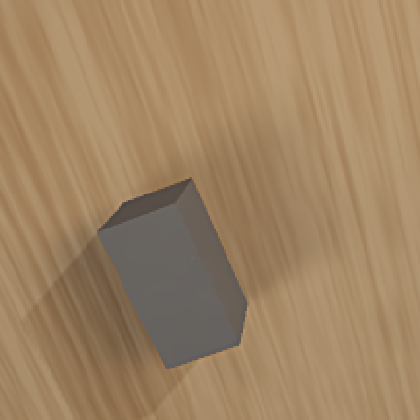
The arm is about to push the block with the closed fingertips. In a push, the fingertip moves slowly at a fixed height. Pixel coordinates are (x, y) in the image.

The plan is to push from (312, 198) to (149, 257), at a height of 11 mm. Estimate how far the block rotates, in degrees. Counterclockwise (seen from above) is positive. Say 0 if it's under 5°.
52
